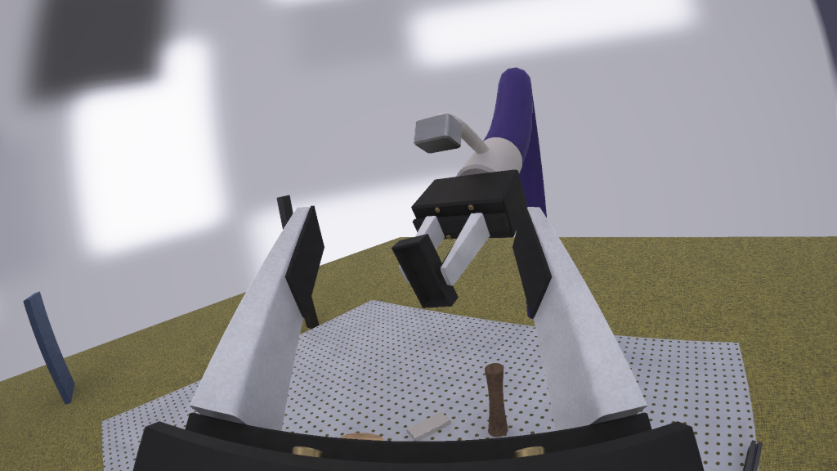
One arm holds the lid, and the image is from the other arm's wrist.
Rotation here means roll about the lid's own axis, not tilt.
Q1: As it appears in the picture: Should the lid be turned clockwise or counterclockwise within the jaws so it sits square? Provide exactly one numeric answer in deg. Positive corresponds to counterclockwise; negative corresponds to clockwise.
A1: -10.2
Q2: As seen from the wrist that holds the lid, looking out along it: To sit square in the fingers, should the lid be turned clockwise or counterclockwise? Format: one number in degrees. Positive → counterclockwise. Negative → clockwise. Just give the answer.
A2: 10.2
